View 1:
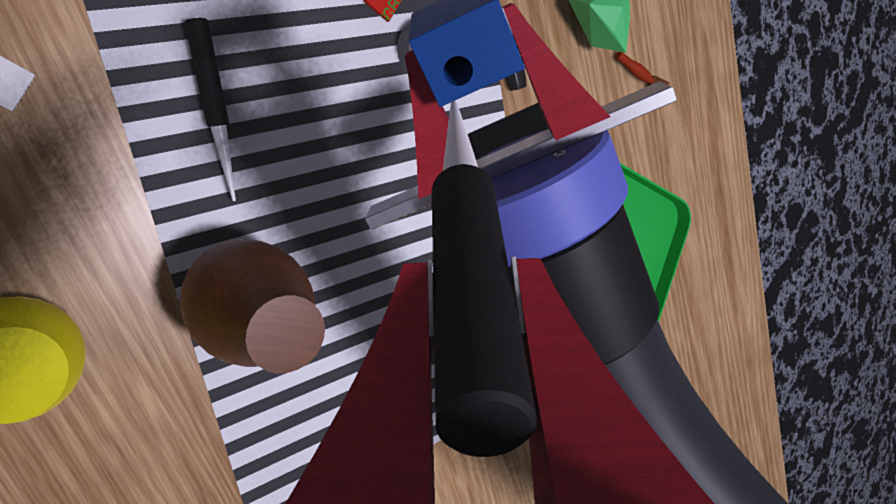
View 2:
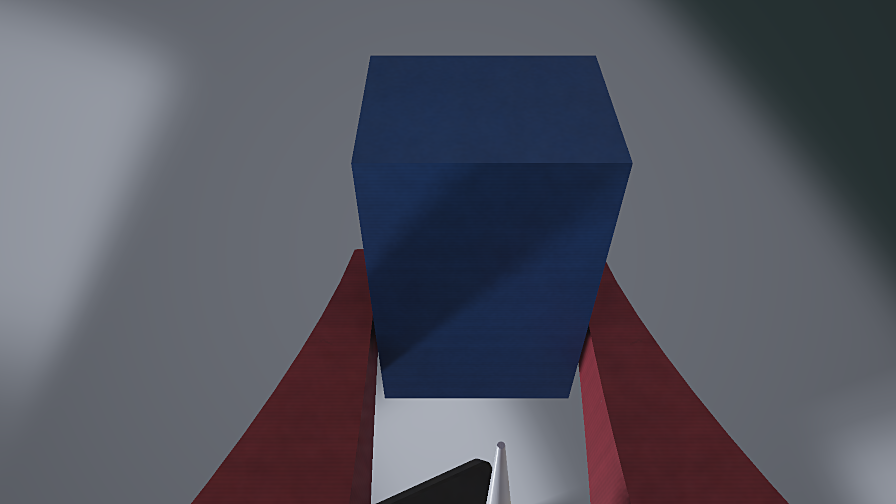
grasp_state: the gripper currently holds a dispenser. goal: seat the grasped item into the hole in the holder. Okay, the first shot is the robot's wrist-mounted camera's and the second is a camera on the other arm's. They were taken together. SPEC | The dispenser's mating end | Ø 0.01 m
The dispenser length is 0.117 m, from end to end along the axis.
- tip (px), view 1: [453, 104]
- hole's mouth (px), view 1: [458, 71]
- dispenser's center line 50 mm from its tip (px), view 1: [462, 188]
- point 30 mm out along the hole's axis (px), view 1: [462, 95]
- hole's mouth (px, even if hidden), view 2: [501, 356]
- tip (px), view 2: [501, 445]
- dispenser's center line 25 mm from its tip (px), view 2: [499, 495]
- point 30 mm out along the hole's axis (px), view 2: [493, 431]
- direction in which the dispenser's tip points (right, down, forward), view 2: [-0.04, -0.75, -0.66]
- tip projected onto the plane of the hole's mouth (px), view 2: [514, 347]
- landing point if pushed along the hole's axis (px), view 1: [449, 69]
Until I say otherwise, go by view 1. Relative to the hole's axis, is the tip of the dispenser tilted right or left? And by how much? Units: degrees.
0 degrees
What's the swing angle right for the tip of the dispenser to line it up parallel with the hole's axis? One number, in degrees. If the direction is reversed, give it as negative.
0
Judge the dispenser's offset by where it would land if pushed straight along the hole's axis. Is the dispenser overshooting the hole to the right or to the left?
left
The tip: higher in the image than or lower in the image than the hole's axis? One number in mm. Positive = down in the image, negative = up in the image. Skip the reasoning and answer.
-1
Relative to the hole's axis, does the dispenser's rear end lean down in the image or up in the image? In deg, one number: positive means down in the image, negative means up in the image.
5
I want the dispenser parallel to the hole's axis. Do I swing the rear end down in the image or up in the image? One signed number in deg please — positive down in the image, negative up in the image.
-5
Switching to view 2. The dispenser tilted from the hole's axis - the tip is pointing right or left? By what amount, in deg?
left, 3 degrees
